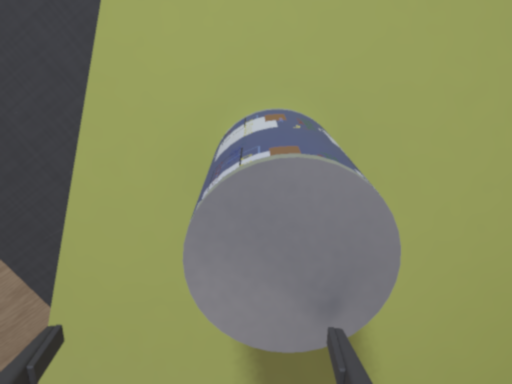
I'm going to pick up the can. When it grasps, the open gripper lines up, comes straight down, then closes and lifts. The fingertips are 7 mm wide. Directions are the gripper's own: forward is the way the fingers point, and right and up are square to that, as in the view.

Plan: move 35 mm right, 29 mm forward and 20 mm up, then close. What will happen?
It's held firmly, and lifts cleanly.

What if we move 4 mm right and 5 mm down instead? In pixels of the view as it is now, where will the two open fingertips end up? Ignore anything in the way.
[78, 344] and [338, 346]

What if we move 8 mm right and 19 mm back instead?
[65, 371] and [364, 374]

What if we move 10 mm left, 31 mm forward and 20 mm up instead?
[63, 240] and [291, 243]

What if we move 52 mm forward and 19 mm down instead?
[115, 296] and [306, 298]

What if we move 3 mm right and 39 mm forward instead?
[109, 274] and [318, 276]

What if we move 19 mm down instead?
[71, 376] and [323, 378]
